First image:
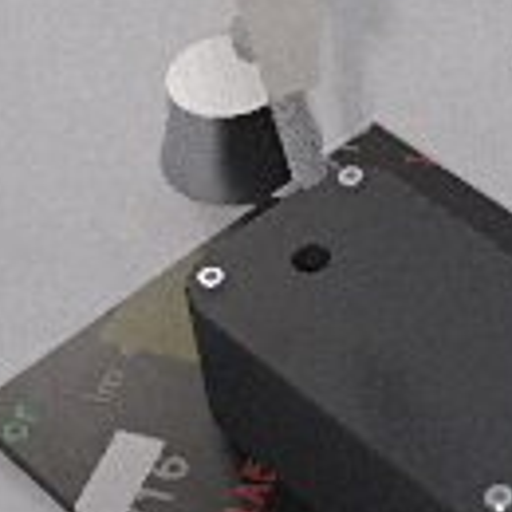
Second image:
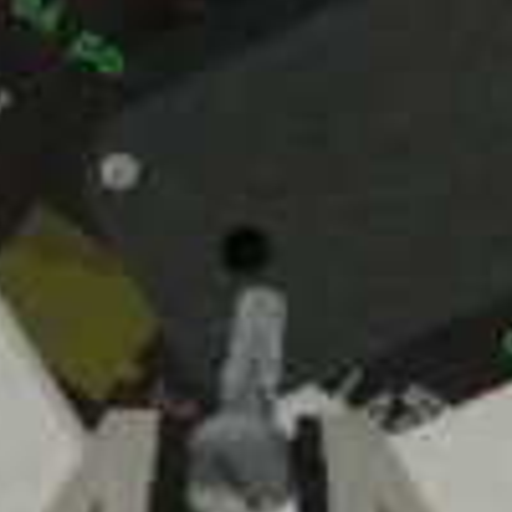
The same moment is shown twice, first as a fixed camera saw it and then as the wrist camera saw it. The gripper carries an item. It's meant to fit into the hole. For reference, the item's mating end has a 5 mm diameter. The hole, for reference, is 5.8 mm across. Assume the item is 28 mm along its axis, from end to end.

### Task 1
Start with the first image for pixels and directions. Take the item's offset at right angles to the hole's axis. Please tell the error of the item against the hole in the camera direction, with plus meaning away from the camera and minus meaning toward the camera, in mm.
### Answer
-1.6 mm

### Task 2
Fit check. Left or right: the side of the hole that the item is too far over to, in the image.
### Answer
Right

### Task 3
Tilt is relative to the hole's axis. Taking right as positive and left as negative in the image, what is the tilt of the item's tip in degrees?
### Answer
7°

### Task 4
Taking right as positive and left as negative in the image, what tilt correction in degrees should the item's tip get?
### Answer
-7°
